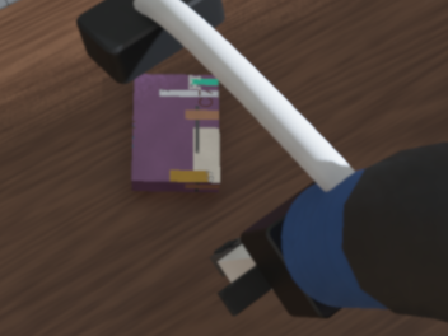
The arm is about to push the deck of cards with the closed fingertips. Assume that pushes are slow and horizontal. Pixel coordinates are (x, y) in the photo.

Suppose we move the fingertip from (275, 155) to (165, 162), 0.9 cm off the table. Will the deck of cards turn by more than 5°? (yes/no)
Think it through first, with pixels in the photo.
In the photo, it goes mostly left.
The center of mass is at (175, 132).
The push's line passes below the center of mass.
Pushing left, below the center of mass, turns it clockwise.
Answer: yes
